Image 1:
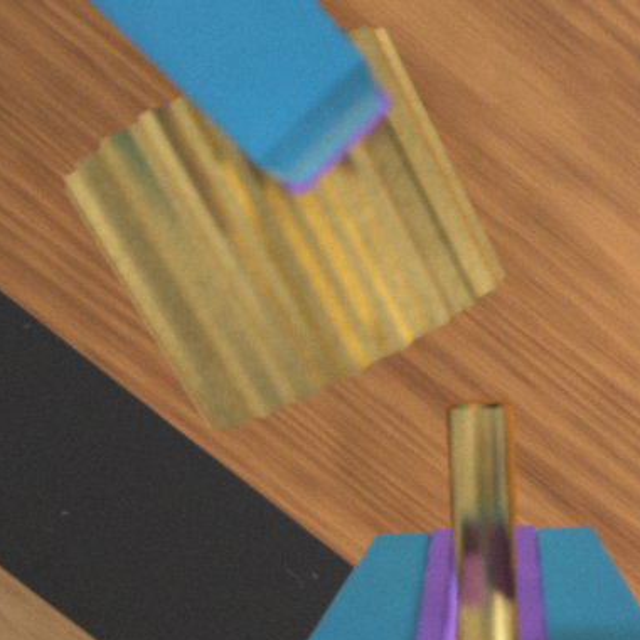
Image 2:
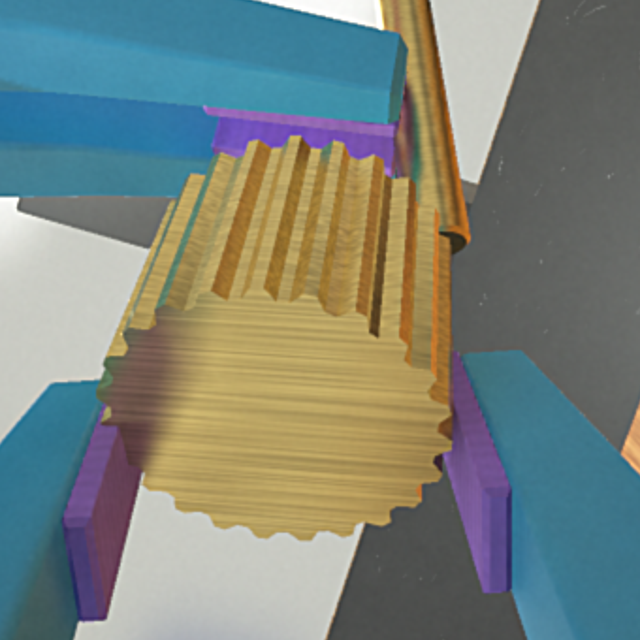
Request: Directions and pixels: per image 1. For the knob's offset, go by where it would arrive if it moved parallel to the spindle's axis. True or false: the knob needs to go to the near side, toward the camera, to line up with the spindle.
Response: False

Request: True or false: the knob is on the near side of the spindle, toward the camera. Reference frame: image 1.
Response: True

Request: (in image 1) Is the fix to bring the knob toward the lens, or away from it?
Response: Away from the lens, 14 mm.

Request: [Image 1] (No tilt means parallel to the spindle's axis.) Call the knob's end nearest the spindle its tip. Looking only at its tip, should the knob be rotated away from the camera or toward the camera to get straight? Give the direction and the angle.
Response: Toward the camera, 7.9°

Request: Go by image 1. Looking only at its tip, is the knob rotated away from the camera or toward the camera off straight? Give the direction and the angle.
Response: Away from the camera, 7.9°

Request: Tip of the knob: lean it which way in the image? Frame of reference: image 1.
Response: Left

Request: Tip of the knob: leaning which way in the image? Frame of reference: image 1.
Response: Right

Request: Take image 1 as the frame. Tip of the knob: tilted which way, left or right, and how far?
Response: 24.8° to the right

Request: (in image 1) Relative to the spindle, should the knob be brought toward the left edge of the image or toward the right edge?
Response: It should be brought toward the right edge.
